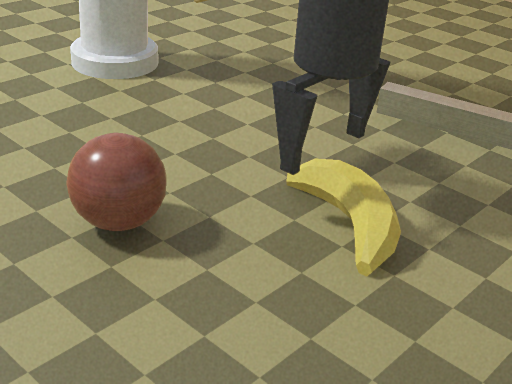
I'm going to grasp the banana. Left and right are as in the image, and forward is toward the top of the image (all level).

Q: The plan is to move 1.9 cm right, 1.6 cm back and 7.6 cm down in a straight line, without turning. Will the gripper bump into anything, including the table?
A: Yes.
